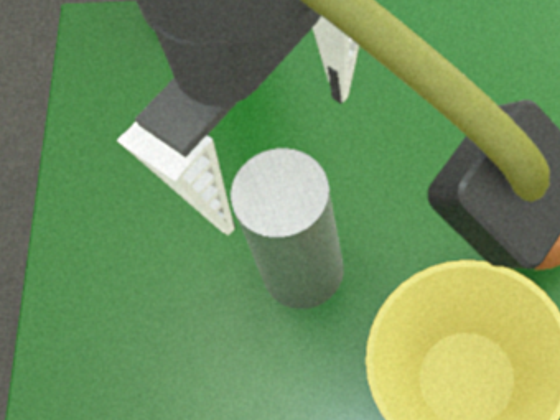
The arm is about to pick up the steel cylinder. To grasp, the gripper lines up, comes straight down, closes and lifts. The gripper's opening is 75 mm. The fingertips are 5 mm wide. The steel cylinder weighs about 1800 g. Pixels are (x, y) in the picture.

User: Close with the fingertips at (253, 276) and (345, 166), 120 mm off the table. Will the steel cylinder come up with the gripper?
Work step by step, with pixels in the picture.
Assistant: Way in: clear.
Between the pads: nothing. They close 4 mm short of it.
Answer: No.
